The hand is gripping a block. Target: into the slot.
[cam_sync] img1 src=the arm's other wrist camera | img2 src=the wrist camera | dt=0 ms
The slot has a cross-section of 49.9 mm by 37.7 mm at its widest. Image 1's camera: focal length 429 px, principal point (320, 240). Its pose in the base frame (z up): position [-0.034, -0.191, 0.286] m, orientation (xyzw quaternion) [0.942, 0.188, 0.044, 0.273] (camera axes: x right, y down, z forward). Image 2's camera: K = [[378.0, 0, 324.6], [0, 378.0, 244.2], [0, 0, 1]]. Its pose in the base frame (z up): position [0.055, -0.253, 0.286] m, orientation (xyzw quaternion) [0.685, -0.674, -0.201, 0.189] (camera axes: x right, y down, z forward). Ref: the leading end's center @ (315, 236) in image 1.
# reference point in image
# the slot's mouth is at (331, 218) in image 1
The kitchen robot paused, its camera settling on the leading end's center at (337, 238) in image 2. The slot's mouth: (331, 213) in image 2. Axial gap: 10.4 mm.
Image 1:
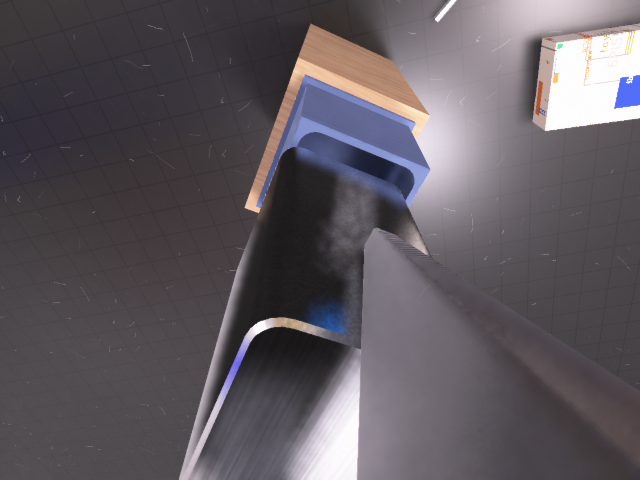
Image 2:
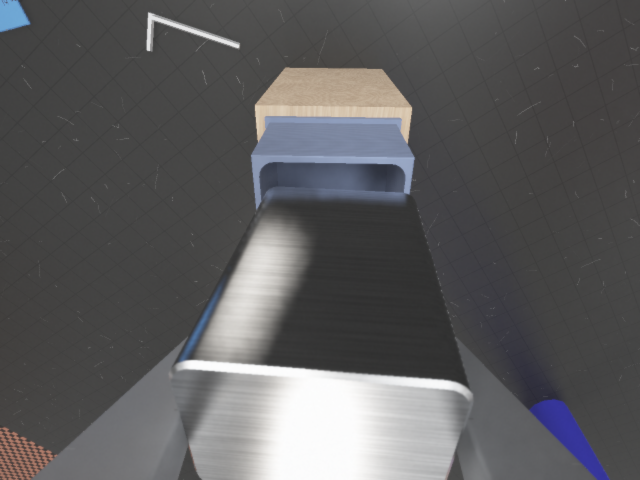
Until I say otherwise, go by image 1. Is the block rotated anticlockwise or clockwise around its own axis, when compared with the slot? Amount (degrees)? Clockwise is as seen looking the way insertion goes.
1 deg clockwise

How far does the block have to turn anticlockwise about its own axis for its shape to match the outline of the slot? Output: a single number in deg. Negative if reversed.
1

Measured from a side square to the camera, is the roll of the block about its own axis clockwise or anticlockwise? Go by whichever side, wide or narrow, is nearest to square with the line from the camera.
Clockwise

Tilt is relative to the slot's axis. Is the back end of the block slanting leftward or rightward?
It slants rightward.

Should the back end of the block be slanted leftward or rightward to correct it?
It should be slanted leftward.

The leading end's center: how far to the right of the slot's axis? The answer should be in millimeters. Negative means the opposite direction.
-4.9

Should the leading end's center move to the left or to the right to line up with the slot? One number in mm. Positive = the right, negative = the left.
4.9

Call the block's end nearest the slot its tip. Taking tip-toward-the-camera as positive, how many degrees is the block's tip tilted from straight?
-3 degrees
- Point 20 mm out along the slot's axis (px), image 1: (331, 253)
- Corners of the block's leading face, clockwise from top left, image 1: (288, 144), (403, 190), (336, 311), (235, 278)
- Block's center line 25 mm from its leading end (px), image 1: (316, 284)
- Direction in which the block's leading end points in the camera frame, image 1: [-0.02, -0.49, 0.87]
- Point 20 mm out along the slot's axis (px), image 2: (331, 242)
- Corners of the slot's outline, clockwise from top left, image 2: (257, 161), (407, 164), (395, 258), (266, 255)
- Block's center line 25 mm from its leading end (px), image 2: (333, 282)
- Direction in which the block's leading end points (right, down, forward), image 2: [0.08, -0.52, 0.85]
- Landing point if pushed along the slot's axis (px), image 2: (337, 224)
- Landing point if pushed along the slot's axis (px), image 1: (316, 220)

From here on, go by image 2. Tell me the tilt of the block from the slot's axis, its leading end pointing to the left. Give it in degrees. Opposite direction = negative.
-4

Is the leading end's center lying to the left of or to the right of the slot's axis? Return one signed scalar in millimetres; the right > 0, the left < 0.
2.2

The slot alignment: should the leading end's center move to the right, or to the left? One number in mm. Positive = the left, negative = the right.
2.2
